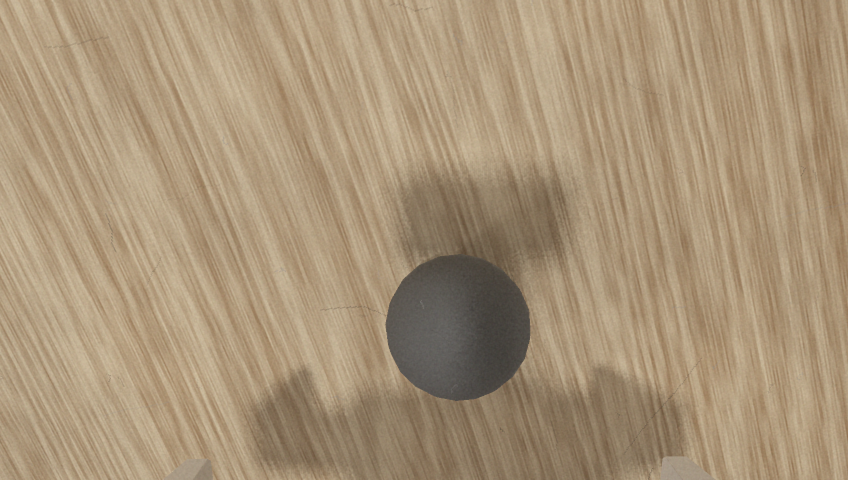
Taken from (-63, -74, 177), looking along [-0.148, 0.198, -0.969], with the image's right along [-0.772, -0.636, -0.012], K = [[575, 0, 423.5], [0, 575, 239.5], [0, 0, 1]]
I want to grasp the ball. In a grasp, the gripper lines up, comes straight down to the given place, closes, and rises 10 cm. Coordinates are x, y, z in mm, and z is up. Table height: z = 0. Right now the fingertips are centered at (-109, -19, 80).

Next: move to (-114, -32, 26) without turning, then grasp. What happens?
It's held firmly, and lifts cleanly.

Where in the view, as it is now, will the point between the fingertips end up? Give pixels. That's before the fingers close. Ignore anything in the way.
(474, 332)
